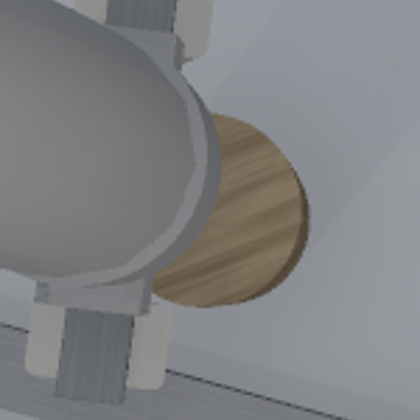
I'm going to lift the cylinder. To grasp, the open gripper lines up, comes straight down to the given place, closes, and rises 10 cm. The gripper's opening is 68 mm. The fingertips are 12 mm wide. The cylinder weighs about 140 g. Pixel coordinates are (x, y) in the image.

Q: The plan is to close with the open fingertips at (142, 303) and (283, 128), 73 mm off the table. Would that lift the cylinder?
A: Yes.
